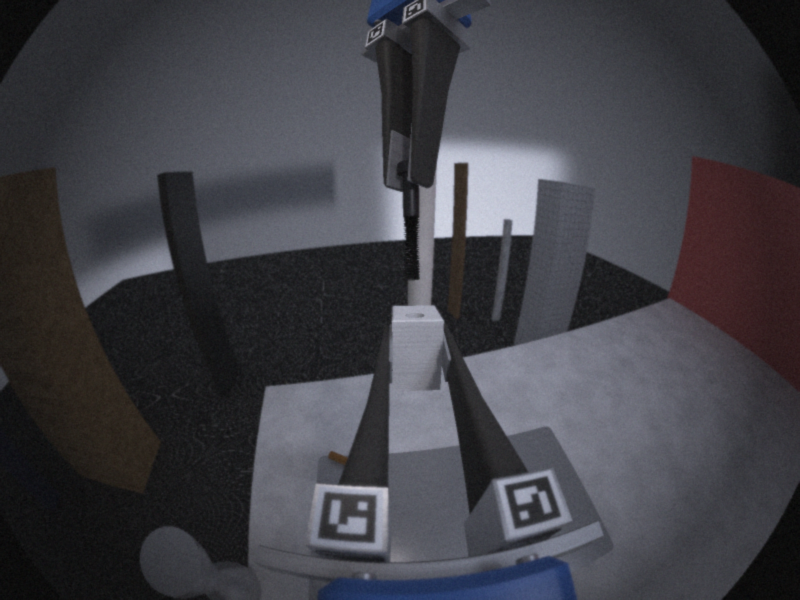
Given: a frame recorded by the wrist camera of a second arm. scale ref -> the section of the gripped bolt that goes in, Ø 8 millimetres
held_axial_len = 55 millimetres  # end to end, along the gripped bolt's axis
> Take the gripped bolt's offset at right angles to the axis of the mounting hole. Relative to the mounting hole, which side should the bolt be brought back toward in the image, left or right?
Right

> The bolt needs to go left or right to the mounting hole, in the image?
Right
